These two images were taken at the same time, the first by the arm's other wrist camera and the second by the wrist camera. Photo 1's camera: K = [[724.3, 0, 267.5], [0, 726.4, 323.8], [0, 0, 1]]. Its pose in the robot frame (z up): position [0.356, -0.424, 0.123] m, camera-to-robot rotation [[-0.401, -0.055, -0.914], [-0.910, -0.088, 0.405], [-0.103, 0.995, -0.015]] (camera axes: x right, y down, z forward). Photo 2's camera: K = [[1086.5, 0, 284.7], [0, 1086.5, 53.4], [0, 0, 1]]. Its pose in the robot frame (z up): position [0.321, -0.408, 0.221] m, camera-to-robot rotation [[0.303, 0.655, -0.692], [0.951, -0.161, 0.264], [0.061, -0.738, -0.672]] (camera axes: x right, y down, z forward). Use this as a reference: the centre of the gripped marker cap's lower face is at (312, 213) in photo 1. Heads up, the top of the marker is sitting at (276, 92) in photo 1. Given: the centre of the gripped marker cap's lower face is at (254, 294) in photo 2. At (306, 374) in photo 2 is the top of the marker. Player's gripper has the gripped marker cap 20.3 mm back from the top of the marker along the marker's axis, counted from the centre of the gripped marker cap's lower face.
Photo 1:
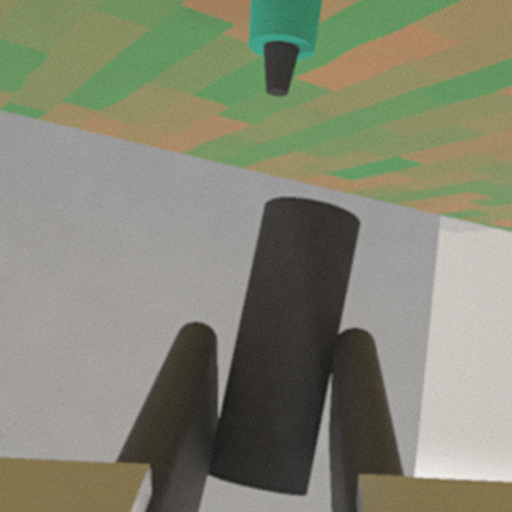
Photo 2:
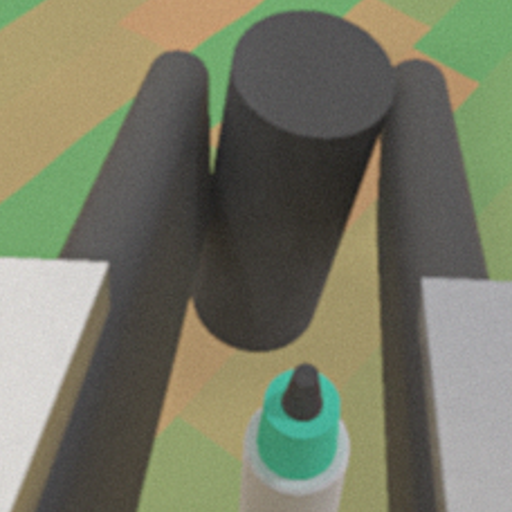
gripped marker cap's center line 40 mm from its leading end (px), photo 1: (264, 448)
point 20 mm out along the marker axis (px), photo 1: (264, 208)
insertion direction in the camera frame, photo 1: [0.10, -0.99, 0.01]
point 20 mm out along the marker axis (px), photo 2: (317, 292)
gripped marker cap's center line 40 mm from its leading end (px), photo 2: (304, 105)
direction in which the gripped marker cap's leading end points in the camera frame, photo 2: [-0.15, 0.65, 0.74]
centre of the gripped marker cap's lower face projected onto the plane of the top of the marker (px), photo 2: (248, 378)
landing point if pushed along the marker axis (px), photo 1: (324, 94)
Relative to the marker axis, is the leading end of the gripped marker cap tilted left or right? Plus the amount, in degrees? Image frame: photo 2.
left, 6°
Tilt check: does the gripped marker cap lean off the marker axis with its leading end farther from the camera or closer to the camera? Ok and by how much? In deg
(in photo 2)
farther, 6°
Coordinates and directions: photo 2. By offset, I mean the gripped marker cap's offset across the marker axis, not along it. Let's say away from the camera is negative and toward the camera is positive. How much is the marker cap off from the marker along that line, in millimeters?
+1.6 mm
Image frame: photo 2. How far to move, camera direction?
1.6 mm away from the camera.
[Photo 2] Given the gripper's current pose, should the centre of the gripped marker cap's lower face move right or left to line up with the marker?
right
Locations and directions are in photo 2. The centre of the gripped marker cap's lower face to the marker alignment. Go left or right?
right
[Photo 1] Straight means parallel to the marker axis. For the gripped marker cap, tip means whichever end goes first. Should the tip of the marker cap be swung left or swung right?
It should be swung left.
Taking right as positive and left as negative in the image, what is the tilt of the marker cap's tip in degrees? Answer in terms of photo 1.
6°
